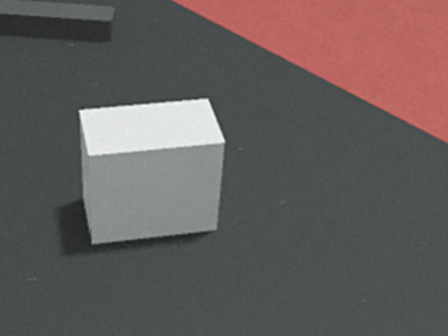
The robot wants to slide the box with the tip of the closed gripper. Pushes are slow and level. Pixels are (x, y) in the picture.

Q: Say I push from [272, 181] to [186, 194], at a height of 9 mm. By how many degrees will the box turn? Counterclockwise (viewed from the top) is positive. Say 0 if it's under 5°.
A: 0

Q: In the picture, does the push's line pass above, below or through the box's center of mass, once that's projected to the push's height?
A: Through it

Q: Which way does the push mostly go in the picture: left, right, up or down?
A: left
